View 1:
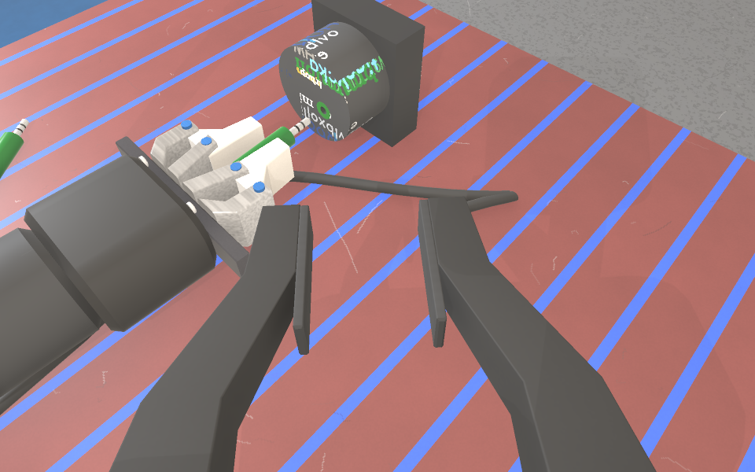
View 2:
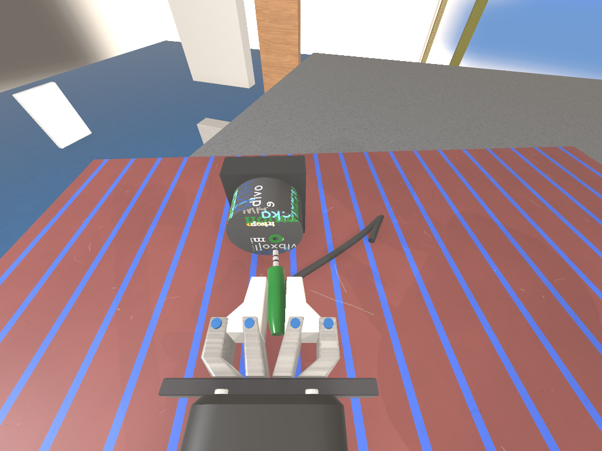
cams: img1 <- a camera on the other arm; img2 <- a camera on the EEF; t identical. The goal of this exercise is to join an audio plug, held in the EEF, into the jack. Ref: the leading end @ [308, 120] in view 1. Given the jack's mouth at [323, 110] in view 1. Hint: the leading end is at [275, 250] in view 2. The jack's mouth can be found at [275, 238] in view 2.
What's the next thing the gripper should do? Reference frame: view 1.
Swing the audio plug's rear end 3° up in the image and 2° away from the camera, pivoting on its leading end. Then push it straight in.
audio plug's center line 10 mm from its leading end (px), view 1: [293, 131]
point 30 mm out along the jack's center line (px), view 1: [275, 142]
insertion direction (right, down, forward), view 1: [0.68, -0.58, 0.44]
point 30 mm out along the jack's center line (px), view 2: [274, 279]
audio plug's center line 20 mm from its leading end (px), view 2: [276, 279]
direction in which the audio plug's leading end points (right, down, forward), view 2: [-0.10, -0.76, 0.65]
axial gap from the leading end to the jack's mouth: 9.7 mm
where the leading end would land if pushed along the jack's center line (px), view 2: [275, 238]
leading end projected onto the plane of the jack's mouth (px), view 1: [323, 110]
